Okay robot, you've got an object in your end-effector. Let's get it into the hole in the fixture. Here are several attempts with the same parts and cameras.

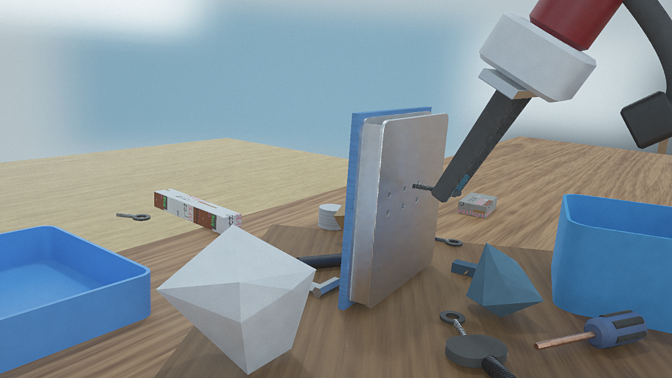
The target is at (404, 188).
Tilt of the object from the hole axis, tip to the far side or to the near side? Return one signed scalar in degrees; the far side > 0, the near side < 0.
0

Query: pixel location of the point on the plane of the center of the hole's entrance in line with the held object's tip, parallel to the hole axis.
(406, 184)

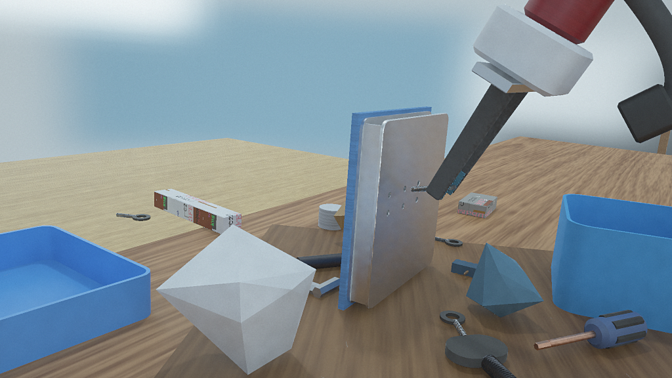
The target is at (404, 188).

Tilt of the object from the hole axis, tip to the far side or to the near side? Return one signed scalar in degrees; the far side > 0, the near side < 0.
19

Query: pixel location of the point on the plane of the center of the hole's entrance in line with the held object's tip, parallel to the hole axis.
(406, 188)

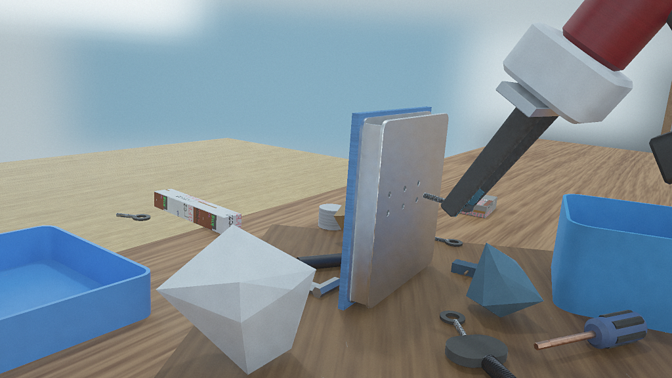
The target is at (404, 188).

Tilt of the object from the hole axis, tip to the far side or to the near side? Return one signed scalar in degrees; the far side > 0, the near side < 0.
4

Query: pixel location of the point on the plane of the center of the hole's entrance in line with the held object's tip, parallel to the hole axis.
(399, 190)

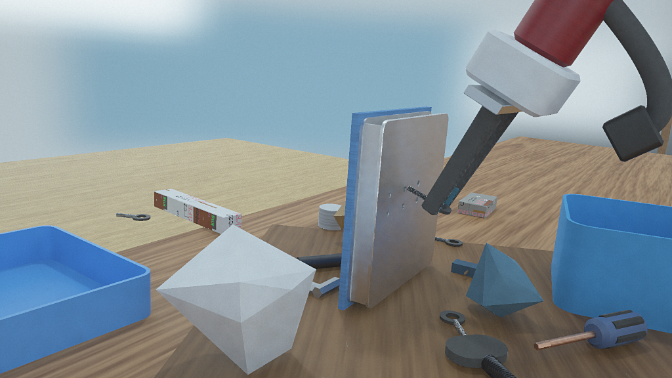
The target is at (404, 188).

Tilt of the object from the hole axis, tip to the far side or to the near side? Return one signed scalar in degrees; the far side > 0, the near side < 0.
-5

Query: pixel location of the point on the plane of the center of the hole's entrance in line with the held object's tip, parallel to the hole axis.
(407, 187)

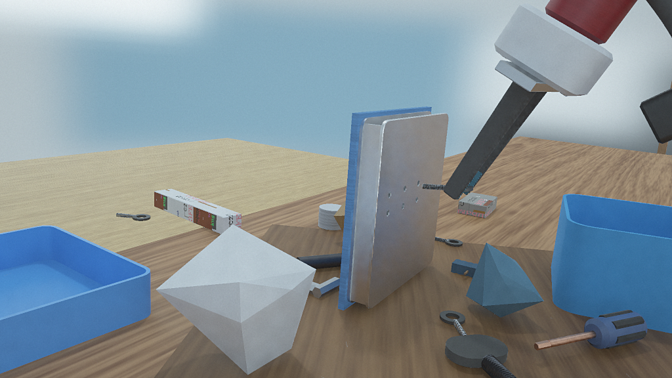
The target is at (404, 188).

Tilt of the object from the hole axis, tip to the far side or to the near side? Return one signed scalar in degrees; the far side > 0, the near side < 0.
2

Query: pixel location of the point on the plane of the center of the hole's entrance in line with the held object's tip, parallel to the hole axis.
(405, 183)

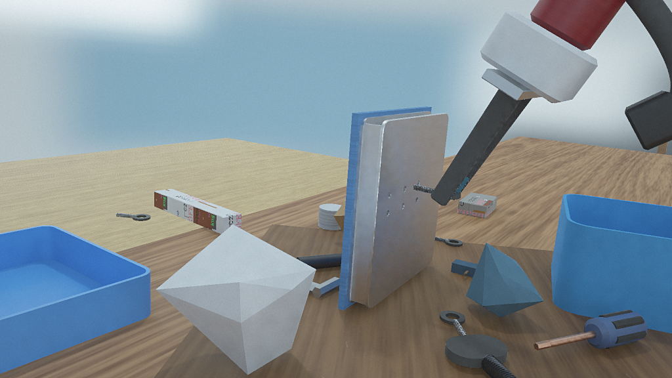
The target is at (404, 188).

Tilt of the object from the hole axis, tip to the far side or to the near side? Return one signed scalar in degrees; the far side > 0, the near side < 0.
8

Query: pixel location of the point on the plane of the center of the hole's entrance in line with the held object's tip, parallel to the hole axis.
(404, 185)
